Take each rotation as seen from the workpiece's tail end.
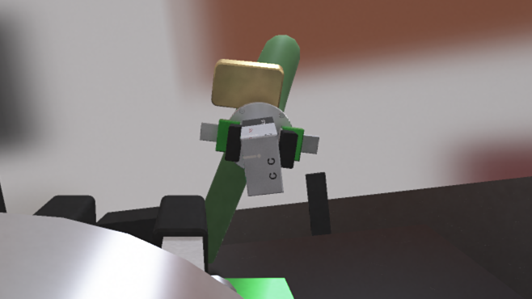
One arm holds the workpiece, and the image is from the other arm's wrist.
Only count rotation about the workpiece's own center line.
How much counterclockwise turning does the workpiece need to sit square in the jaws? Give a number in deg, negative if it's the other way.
15
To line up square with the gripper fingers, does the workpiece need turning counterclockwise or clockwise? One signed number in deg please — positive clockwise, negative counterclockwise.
-15
